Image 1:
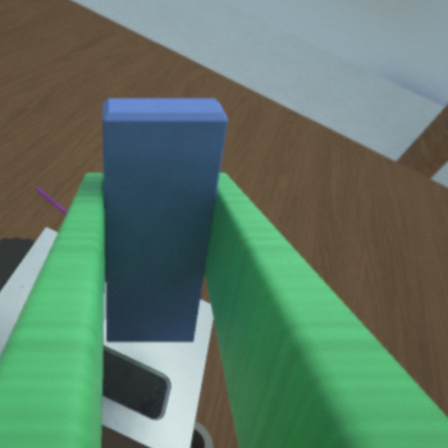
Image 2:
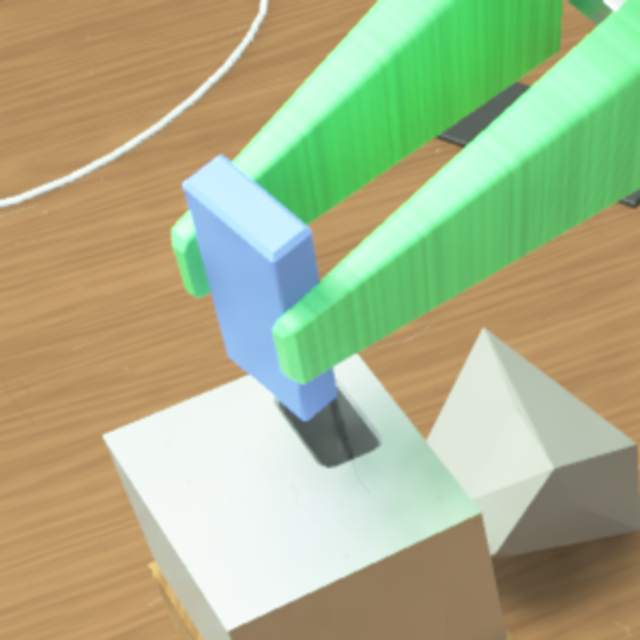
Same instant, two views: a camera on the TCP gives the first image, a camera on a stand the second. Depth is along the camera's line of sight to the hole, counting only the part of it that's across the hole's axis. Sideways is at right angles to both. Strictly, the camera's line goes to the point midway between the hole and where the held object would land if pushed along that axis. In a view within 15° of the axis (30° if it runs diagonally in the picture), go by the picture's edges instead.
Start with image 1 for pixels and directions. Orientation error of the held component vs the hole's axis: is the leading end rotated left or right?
Right

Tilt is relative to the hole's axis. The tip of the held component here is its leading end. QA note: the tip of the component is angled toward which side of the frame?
Right

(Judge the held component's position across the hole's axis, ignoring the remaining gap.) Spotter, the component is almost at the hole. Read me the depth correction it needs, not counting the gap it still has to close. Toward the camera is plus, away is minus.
+6 mm

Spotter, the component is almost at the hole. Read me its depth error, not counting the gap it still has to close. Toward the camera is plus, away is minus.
-6 mm

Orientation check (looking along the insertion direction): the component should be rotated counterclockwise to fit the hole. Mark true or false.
False

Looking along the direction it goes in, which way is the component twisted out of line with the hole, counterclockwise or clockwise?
It's twisted 17° counterclockwise out of line.

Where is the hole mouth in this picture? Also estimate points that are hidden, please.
(122, 378)

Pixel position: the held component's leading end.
(149, 331)

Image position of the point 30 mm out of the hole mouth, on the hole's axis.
(168, 309)

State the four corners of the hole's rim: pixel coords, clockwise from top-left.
(88, 340), (170, 379), (160, 420), (71, 378)

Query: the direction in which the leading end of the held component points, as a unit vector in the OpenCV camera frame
[0.00, 0.81, 0.58]

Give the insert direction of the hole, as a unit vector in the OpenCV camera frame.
[-0.30, 0.69, 0.66]

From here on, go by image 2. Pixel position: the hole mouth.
(327, 419)

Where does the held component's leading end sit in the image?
(283, 376)

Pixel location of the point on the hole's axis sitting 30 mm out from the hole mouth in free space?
(293, 300)

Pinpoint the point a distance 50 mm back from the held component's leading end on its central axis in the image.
(250, 223)

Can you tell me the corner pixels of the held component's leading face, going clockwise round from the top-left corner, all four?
(233, 357), (261, 334), (333, 396), (306, 419)

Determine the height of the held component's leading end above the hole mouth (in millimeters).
14 mm

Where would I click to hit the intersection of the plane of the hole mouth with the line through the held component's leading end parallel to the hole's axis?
(299, 430)

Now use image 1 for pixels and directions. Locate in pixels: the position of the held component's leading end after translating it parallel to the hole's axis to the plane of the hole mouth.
(129, 360)

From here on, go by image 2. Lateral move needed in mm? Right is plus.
6 mm

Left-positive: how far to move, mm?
-6 mm
